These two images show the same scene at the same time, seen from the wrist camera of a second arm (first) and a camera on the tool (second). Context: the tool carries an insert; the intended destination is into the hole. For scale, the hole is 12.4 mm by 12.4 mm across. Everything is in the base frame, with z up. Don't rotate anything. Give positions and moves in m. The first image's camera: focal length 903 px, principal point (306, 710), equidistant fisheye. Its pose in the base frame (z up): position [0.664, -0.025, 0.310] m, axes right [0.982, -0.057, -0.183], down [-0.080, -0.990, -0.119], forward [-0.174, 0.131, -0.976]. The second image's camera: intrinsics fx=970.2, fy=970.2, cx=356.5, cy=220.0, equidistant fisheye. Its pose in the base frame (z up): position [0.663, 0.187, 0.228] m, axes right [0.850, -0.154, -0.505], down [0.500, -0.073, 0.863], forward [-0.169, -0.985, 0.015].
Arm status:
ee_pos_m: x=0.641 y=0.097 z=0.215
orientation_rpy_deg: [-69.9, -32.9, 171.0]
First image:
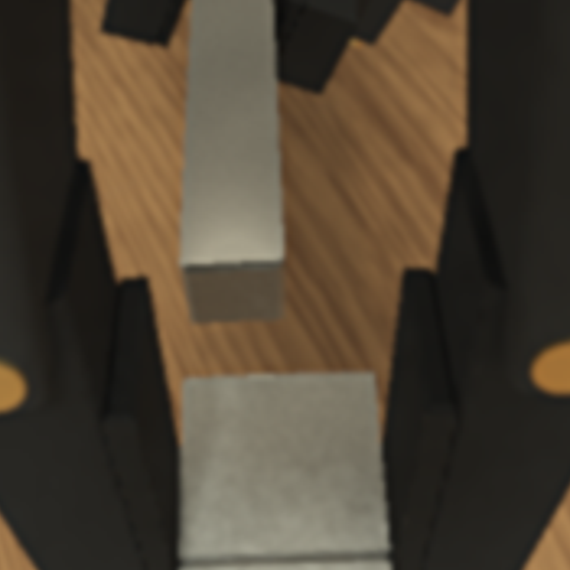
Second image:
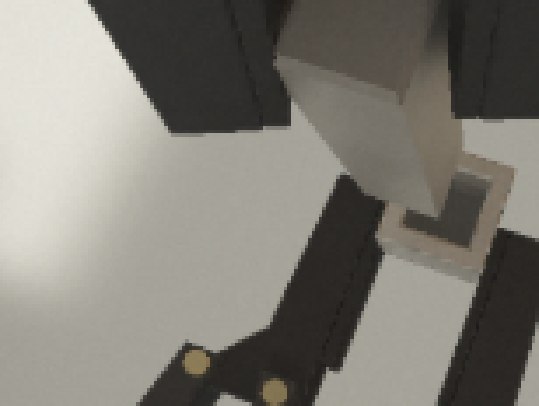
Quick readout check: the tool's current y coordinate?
0.097 m
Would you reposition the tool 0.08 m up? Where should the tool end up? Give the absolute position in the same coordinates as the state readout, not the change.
x=0.641 y=0.097 z=0.295
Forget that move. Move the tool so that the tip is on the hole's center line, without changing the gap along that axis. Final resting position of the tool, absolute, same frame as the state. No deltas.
x=0.646 y=0.097 z=0.214
